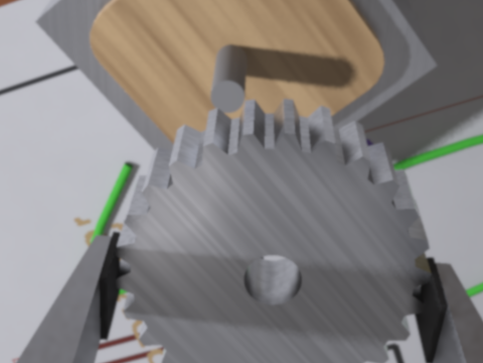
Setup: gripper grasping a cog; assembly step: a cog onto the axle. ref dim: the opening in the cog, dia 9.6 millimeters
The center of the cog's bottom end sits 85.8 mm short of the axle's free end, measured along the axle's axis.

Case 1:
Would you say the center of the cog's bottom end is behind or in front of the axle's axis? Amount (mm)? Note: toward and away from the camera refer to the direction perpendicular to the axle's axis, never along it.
In front, 9.2 mm
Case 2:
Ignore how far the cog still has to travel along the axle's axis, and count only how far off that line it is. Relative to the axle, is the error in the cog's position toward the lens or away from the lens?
Toward the lens
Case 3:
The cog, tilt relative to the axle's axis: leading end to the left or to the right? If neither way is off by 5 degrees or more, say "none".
none
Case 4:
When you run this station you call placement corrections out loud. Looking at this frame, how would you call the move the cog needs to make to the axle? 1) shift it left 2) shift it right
1
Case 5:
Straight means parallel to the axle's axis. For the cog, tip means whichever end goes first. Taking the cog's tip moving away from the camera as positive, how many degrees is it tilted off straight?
2.0°
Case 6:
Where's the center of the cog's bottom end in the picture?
(272, 237)
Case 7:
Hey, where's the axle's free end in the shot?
(227, 96)
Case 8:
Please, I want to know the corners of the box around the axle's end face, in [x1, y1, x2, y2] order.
[210, 80, 244, 112]
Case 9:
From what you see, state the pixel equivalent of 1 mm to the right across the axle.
3.8
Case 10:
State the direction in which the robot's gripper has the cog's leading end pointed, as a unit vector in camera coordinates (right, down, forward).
[0.00, -0.52, 0.85]
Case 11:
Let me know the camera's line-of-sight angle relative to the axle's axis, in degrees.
22.3 degrees
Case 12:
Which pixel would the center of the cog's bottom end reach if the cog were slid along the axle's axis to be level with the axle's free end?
(272, 66)
